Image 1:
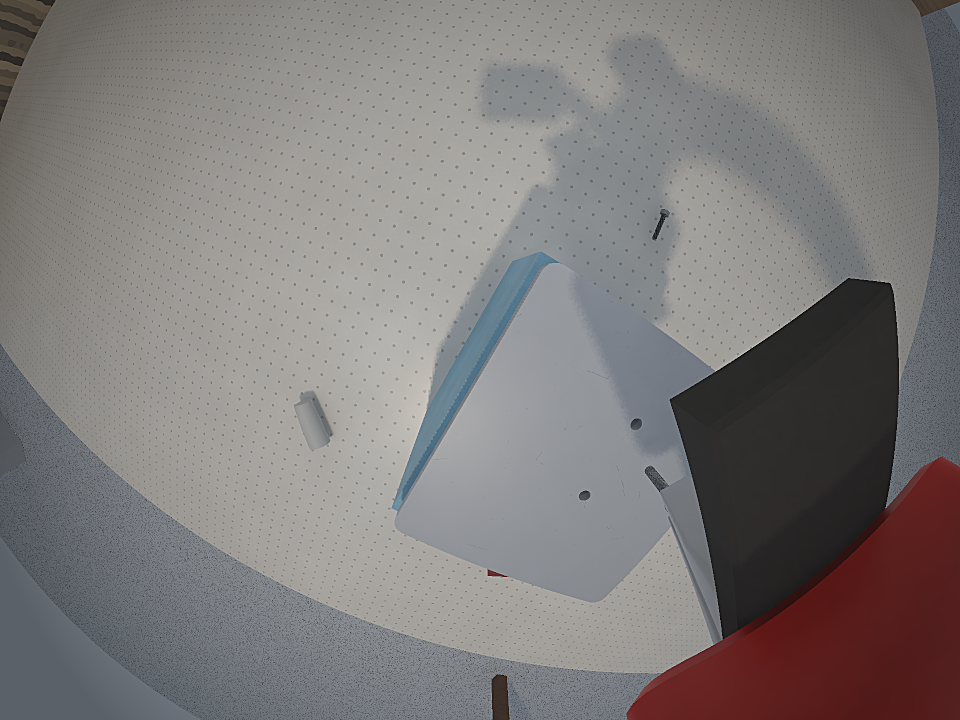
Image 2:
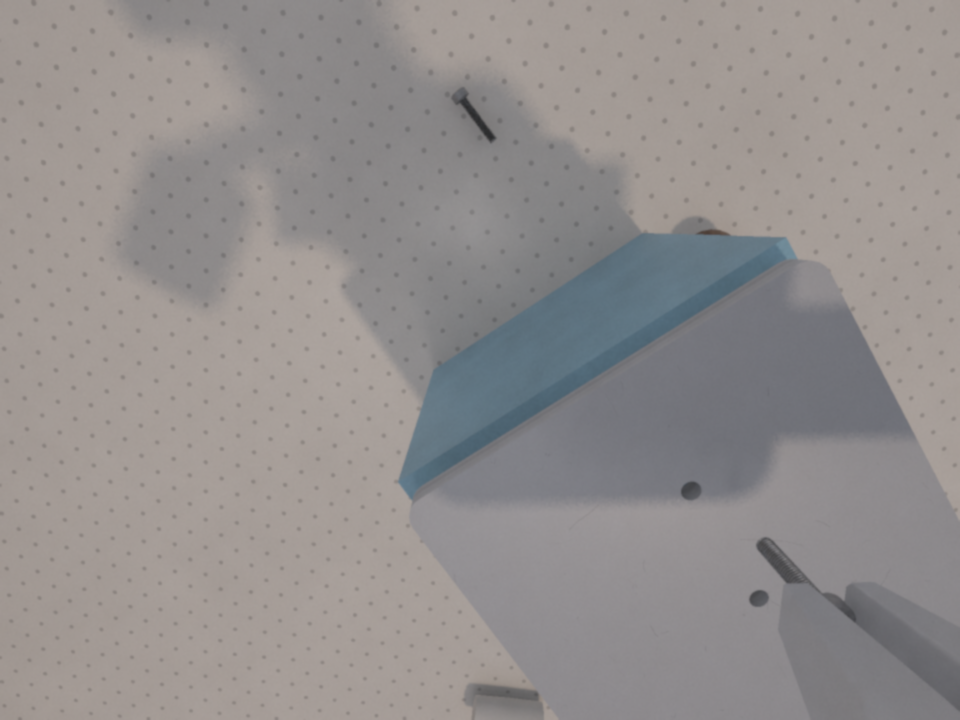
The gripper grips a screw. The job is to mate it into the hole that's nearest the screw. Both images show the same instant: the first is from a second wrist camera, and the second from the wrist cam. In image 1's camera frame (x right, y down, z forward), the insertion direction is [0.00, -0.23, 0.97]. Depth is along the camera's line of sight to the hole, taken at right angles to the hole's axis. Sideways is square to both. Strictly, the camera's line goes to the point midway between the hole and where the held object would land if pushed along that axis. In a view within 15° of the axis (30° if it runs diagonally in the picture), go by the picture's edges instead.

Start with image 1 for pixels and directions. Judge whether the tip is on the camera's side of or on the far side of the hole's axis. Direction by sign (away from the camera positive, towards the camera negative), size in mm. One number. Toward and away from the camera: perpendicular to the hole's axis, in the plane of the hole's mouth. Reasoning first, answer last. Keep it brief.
Image 1: tip at (649, 469), hole at (636, 424)
Image 2: tip at (764, 544), hole at (691, 491)
Let g be the gap along the axis, d the offset away from image 1's camera, and s the offset to the right in image 1
s ≈ -6.0 mm
In image 1 it looks 12.1 mm out along the axis: 0.54 g + 0.84 d + 0.04 s = 12.1
In image 2 it looks 3.9 mm across the axis (right is positive): 0.93 d + 0.36 s = 3.9
Solving: g = 12.7 mm, d = 6.5 mm
Answer: 6.5
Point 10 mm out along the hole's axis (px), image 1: (649, 437)
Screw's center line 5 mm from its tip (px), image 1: (656, 478)
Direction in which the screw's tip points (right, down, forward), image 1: [0.00, -0.23, 0.97]
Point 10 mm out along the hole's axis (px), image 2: (712, 517)
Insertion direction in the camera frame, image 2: [0.00, -0.23, 0.97]
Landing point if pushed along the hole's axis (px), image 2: (731, 508)
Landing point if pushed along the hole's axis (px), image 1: (633, 450)
